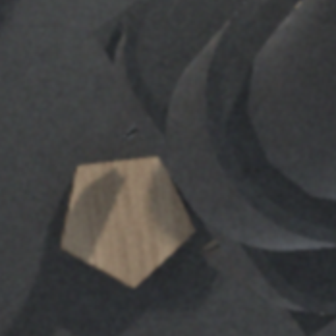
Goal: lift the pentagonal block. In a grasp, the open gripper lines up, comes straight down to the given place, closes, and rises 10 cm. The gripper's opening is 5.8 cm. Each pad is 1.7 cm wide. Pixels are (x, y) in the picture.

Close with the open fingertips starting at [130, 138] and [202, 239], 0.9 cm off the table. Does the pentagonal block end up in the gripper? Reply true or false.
true
